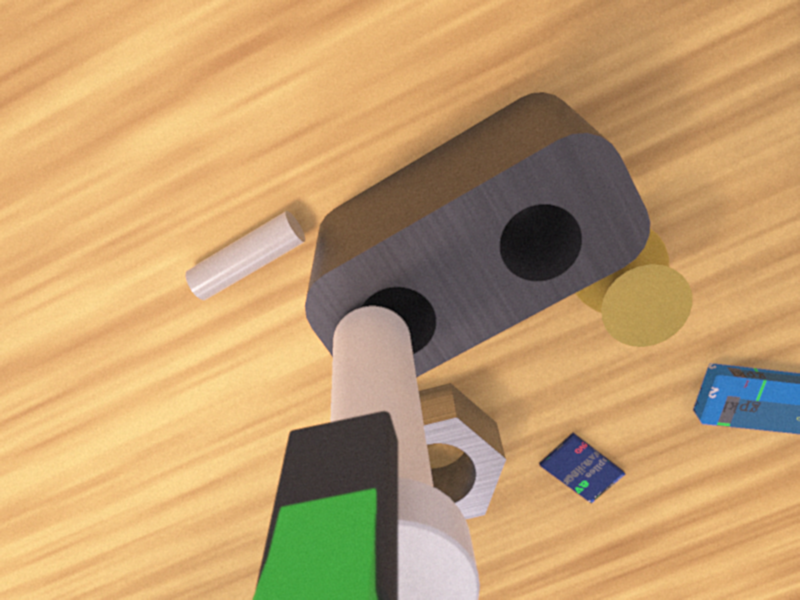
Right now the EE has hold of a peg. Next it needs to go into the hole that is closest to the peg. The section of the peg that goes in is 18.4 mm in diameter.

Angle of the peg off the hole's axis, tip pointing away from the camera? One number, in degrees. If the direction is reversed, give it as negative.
0
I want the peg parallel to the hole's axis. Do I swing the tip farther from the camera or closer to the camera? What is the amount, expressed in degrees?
0°
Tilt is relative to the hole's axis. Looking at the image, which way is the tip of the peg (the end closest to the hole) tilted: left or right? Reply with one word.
left
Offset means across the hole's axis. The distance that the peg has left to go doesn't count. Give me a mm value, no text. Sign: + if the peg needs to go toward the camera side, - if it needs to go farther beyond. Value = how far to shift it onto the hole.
3.5
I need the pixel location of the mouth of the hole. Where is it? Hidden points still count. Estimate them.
(396, 322)
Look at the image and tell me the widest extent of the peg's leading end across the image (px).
66 px
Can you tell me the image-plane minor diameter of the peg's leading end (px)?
58 px
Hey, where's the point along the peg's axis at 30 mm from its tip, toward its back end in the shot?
(375, 405)
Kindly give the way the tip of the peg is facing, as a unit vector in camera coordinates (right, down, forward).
[-0.06, -0.42, 0.91]
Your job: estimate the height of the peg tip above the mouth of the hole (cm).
0.13 cm
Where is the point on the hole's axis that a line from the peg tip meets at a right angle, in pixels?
(396, 325)
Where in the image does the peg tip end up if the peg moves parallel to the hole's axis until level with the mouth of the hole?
(371, 336)
